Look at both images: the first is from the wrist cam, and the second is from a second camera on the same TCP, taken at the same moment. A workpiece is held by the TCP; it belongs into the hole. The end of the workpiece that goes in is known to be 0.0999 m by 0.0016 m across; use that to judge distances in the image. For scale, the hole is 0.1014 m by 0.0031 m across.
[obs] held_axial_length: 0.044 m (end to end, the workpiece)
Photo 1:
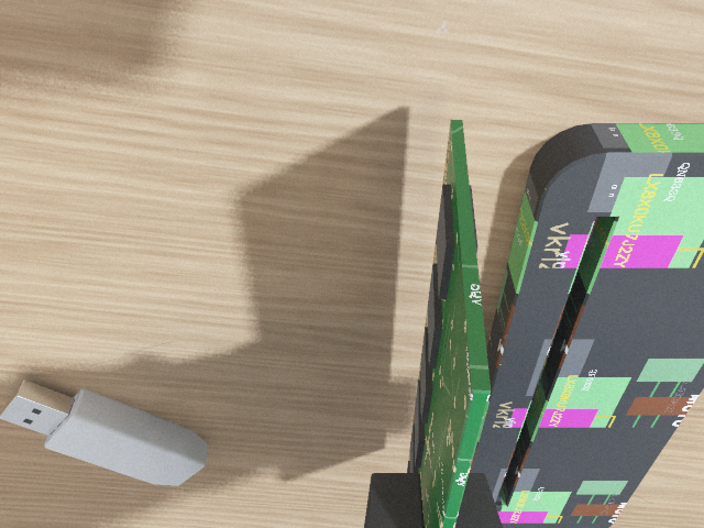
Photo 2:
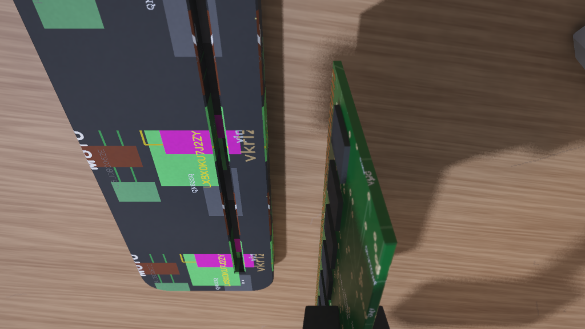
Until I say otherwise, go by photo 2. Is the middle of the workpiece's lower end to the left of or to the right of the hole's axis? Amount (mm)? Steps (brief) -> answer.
Leading end at [323, 219], hole at [222, 163]
Gap along the axis ≈ 2.2 mm
Pushed straight in, it lands at [323, 213]
Its miss has a component of 102.4 px right
Scale that way ≈ 3.74 px/mm
Offset = 102.4 / 3.74 = 27.4 mm
Final answer: right, 27.4 mm

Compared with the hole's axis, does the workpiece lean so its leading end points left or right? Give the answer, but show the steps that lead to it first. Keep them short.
Leading end at [323, 219]
30 mm back along its center line: [340, 323]
If it were straight, that would be at [331, 323]
The difference has a component of 9.7 px right
At about 4.36 px/mm, that's 9.7 / 4.36 = 2.2 mm
Its tail end leans asin(2.2 / 30) = 4° that way, so its leading end points left
Final answer: left

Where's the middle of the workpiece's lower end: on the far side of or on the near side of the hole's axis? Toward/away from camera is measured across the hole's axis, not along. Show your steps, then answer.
Photo 2: leading end at [323, 219], hole at [222, 163]
Photo 1: leading end at [425, 350], hole at [539, 400]
Let g be the gap along the axis, d the offset away from photo 2's camera, and s the offset to the right in photo 2
s ≈ 27.4 mm
In photo 2 it looks 10.9 mm out along the axis: 0.7 g + 0.7 d - 0.13 s = 10.9
In photo 1 it looks -12.9 mm out along the axis: 0.85 g - 0.49 d - 0.21 s = -12.9
Solving: g = 2.2 mm, d = 18.4 mm
Final answer: far side
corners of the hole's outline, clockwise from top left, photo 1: [594, 224], [614, 224], [507, 504], [495, 504]
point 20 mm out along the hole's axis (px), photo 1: [562, 489]
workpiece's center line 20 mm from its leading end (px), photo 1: [427, 445]
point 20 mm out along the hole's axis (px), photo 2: [211, 226]
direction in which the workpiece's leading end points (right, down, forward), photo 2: [-0.07, -0.69, 0.72]
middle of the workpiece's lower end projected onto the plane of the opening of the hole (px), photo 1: [425, 341]

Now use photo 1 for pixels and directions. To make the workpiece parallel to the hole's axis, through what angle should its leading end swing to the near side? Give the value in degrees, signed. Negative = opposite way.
+1
